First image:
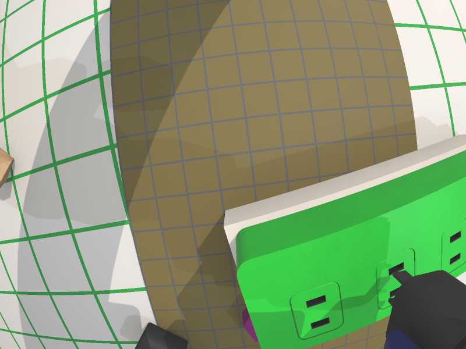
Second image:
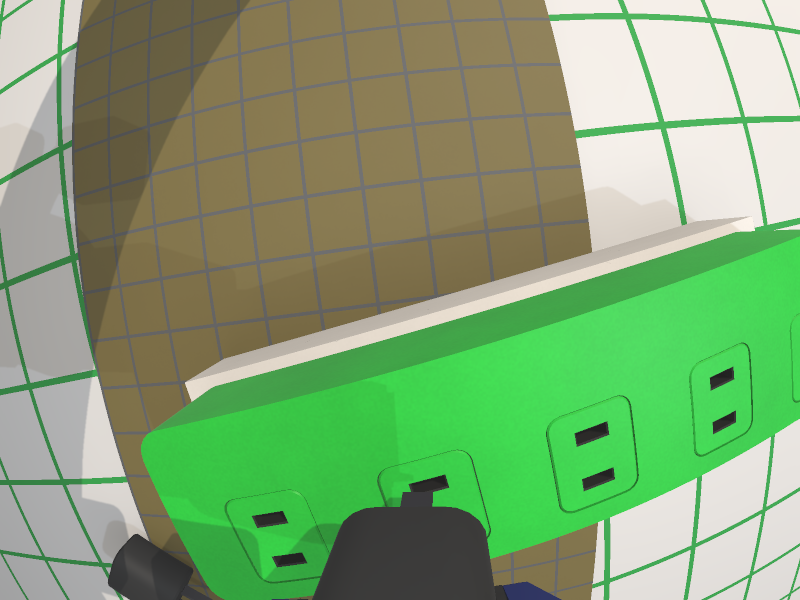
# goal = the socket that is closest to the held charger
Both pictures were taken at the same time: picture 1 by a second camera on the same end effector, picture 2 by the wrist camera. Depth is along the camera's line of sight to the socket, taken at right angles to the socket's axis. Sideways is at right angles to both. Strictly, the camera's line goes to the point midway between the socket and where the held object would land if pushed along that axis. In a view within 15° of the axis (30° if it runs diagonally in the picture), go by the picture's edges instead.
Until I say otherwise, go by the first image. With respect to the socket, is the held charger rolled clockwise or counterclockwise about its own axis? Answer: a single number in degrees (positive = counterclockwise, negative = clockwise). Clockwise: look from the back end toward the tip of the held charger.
-13.1
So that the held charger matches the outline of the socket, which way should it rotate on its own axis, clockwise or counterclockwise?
Counterclockwise
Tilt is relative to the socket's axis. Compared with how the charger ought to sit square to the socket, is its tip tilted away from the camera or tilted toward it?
Away from the camera
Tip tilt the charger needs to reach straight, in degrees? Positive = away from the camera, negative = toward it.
-4.3°
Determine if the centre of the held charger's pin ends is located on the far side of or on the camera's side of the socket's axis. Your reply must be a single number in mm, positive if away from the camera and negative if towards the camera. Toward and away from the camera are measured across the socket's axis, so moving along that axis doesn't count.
-3.7
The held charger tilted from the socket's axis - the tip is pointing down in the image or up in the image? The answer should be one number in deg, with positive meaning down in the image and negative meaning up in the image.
-2.4
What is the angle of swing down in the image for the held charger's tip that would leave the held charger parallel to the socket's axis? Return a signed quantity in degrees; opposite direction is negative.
2.4
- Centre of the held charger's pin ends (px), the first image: (396, 285)
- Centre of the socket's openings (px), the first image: (396, 280)
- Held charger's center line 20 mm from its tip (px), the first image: (419, 309)
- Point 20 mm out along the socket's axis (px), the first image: (421, 301)
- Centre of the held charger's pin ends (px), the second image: (419, 518)
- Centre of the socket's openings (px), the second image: (436, 508)
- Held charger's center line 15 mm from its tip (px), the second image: (415, 560)
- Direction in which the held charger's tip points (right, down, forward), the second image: [0.09, -0.08, 0.99]
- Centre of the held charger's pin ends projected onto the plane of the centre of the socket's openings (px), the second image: (418, 505)
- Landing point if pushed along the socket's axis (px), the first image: (390, 280)
